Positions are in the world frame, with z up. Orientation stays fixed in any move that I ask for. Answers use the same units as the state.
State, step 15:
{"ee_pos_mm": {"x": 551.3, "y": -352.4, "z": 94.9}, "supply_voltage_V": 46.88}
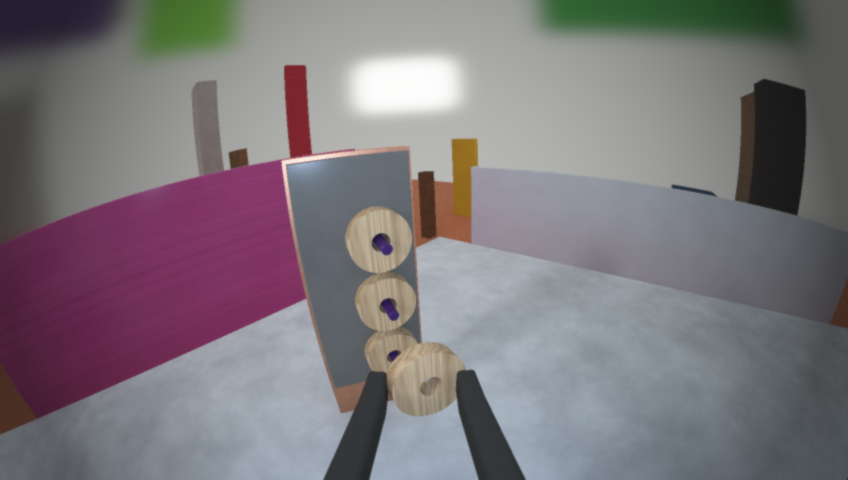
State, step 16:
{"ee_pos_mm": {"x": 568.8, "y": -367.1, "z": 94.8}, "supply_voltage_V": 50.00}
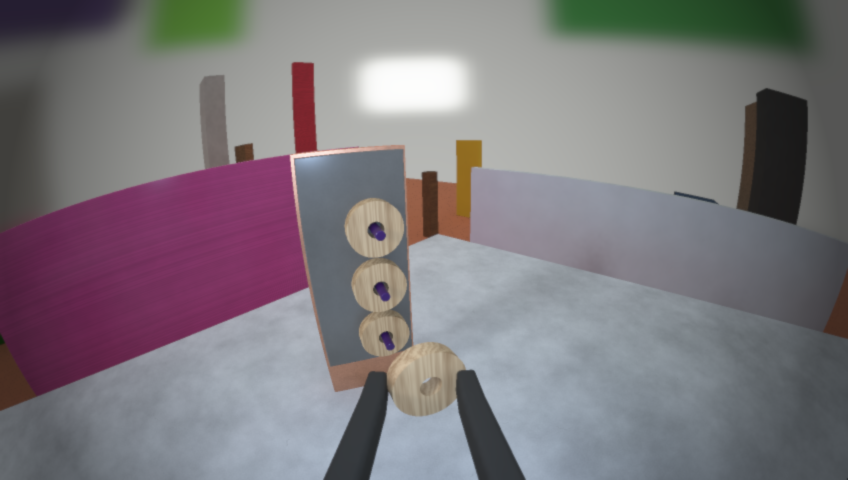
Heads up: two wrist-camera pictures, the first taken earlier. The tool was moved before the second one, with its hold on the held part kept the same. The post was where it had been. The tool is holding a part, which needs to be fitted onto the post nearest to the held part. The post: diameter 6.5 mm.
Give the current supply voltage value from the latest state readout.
50.00 V
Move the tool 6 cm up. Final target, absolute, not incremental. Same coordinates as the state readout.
{"x": 568.8, "y": -367.1, "z": 154.8}
